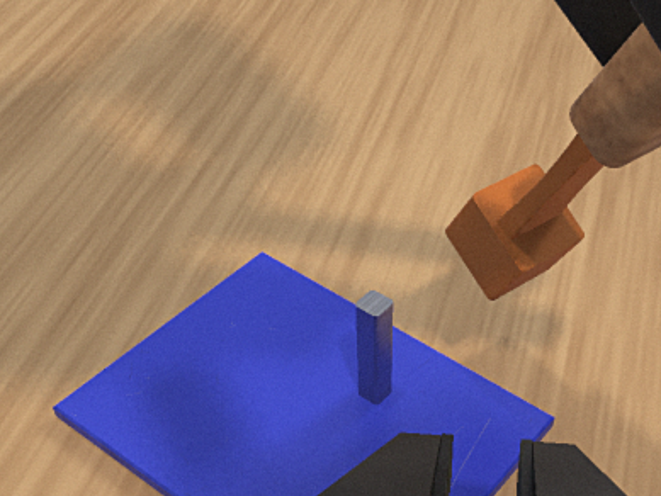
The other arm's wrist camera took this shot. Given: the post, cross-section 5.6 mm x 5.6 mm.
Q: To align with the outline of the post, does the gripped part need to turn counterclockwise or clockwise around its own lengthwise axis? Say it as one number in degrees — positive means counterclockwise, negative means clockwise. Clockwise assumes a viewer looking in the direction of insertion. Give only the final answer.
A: +14
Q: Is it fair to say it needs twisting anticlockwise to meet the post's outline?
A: Yes
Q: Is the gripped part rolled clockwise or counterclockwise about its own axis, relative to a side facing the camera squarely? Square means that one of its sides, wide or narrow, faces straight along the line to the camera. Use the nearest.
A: Clockwise
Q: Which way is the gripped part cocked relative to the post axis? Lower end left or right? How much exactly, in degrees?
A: Left, 19°
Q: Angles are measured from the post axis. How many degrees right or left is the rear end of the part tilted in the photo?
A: 19° right.
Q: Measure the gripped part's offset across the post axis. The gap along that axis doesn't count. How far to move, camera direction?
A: 12.2 mm toward the camera.
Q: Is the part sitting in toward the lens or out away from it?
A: out
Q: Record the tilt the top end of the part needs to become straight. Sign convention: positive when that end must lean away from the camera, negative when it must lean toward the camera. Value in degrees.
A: 21°
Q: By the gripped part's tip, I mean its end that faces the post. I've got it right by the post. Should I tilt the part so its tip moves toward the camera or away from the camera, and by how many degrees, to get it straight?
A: Tip toward the camera, 21°
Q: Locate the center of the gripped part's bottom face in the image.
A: (497, 249)
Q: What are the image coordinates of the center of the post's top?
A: (374, 303)
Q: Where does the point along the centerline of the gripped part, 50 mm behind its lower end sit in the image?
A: (646, 96)
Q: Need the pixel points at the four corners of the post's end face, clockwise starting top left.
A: (353, 304), (372, 288), (395, 301), (376, 317)
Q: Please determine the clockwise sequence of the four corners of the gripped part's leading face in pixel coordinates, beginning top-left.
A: (442, 230), (505, 198), (551, 268), (489, 303)
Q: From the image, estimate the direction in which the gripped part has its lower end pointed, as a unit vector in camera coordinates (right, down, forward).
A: [-0.34, 0.28, 0.90]
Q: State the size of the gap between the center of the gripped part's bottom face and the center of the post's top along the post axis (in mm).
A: 4.5 mm
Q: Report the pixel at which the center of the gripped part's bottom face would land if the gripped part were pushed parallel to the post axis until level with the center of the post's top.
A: (495, 267)
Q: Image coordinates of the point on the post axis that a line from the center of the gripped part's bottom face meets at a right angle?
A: (374, 285)
